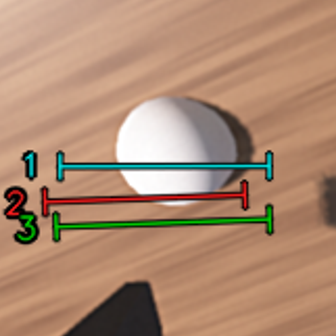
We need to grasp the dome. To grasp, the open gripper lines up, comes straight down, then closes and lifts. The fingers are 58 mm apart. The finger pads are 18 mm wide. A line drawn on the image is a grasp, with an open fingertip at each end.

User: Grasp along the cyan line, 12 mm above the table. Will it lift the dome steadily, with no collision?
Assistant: No.
